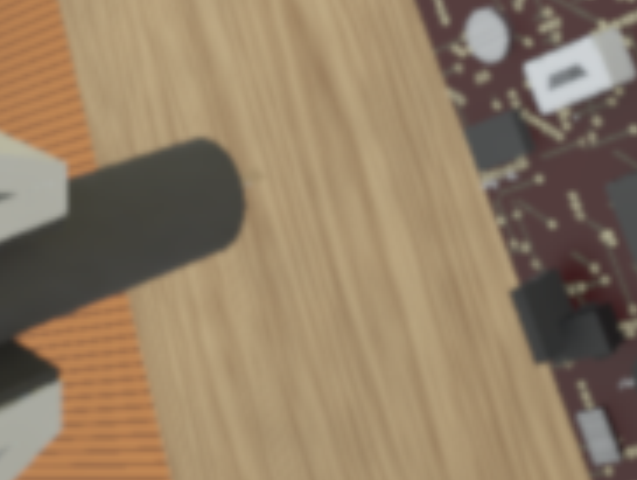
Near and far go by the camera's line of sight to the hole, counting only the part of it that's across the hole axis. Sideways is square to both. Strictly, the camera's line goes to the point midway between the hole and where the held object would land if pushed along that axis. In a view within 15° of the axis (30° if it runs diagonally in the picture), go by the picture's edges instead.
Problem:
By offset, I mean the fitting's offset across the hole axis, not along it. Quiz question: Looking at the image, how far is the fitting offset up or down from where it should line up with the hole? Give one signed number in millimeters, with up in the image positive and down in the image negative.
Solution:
+1.5 mm

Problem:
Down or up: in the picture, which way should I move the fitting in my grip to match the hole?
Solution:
down

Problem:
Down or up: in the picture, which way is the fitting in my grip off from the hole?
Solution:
up

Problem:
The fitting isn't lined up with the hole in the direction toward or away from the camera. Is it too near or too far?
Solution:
Too far
